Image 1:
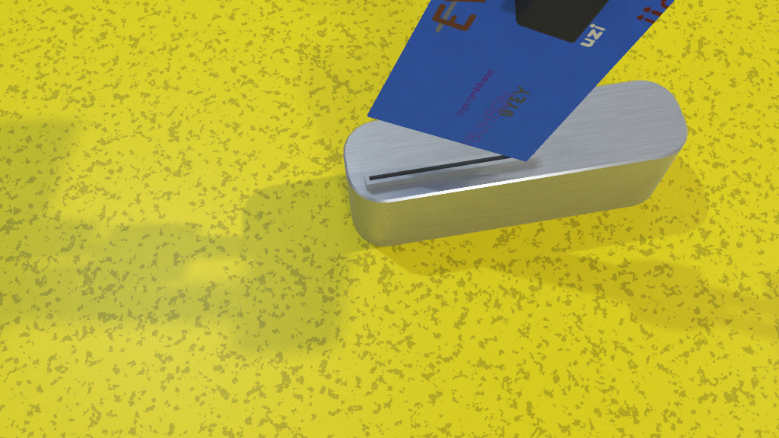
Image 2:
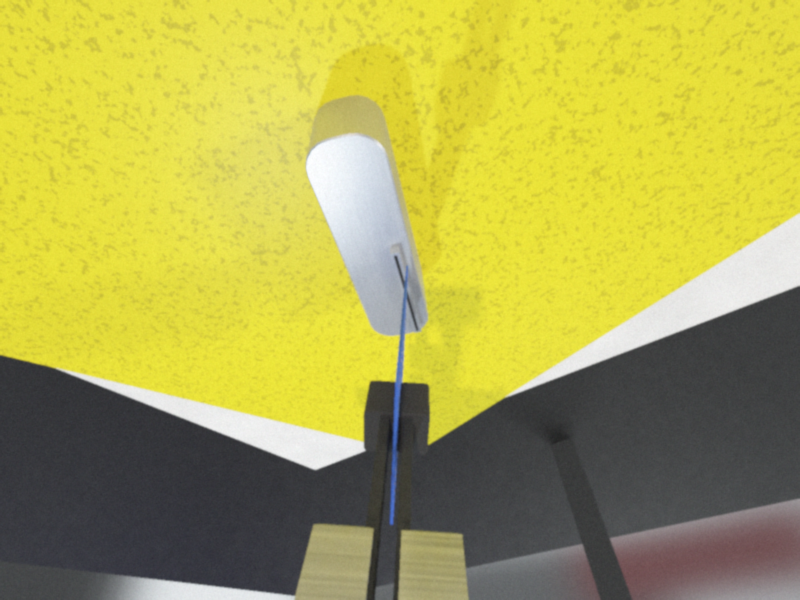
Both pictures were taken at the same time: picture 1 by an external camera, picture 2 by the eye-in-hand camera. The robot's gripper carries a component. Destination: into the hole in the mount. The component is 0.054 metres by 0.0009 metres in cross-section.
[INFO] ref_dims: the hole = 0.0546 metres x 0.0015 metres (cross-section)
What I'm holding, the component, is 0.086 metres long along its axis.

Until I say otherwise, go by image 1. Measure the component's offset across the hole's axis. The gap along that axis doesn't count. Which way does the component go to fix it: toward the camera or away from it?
Toward the camera, 2.0 mm.

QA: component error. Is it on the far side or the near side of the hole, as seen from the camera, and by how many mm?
Far side, 2.0 mm

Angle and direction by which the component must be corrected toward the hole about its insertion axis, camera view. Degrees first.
14° counterclockwise

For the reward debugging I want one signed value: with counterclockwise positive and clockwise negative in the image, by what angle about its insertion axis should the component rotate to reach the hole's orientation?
14°

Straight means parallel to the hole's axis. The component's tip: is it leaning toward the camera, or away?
toward

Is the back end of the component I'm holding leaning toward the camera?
No.

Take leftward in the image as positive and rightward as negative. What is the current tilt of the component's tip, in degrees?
20°

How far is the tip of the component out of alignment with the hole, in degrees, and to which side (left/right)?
20 degrees, left
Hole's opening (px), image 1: (452, 165)
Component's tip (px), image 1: (449, 139)
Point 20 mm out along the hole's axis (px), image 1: (456, 132)
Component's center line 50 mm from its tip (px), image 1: (528, 30)
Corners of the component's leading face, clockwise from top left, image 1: (371, 115), (522, 158), (522, 161), (371, 118)
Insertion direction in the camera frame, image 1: [0.01, 0.42, 0.91]
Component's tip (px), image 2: (404, 318)
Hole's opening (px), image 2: (407, 296)
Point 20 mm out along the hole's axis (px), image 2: (410, 328)
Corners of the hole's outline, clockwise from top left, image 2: (394, 257), (397, 256), (418, 329), (415, 330)
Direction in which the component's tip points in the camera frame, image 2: [0.05, -0.43, 0.90]
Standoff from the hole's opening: 12.6 mm
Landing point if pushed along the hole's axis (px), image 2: (403, 299)
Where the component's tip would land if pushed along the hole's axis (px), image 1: (446, 159)

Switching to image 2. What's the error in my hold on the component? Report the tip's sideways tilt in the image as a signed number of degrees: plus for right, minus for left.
4°

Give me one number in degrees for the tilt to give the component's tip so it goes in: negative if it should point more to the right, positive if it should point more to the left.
+4°
